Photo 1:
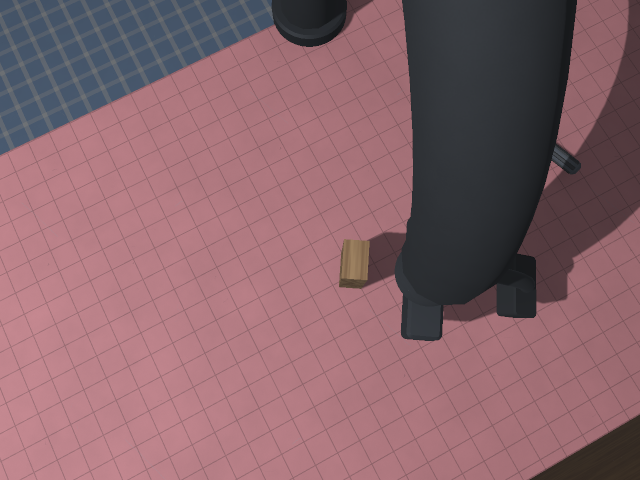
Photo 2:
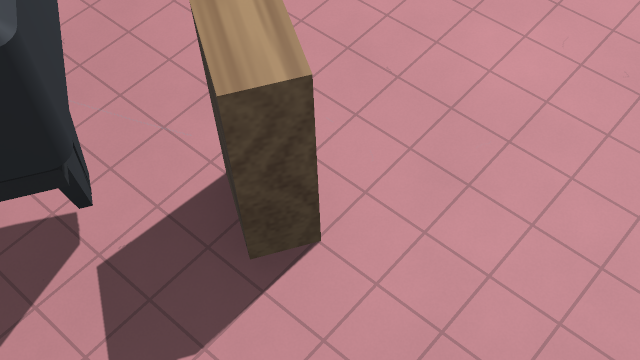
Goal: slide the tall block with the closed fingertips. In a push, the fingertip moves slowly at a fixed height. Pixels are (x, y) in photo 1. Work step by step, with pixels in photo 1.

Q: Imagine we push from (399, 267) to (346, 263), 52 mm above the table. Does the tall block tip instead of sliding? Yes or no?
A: Center of mass: (353, 265)
The push is 52 mm up, and the edge of the base is 12 mm past the center of mass.
Tipping takes table friction over about 0.2, and most tables have more.
Answer: Yes
